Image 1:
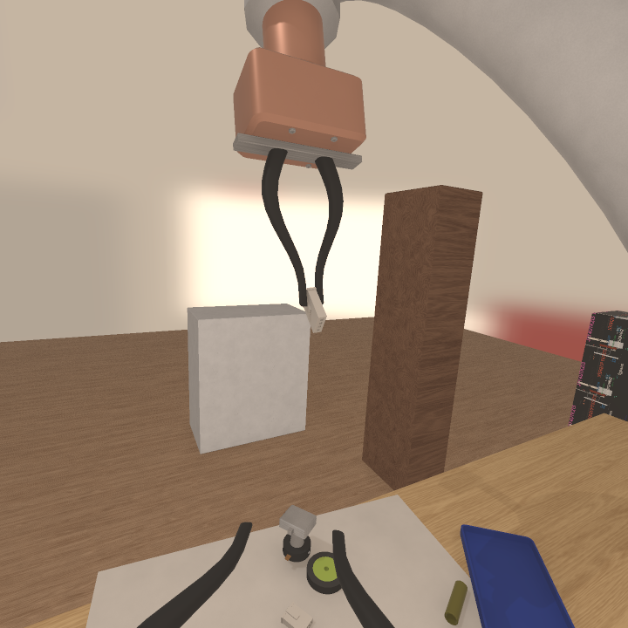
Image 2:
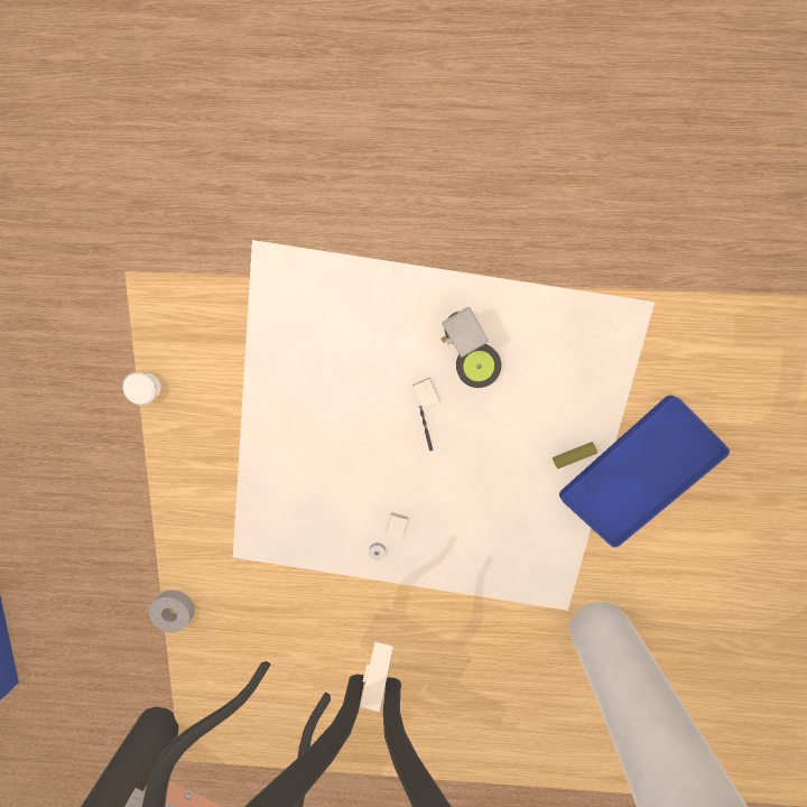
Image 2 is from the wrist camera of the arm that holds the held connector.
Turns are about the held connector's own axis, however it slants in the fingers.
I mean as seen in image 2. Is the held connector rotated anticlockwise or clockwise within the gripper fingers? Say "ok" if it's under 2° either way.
Clockwise
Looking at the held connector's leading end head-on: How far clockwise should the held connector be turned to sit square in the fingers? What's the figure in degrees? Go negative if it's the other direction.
8
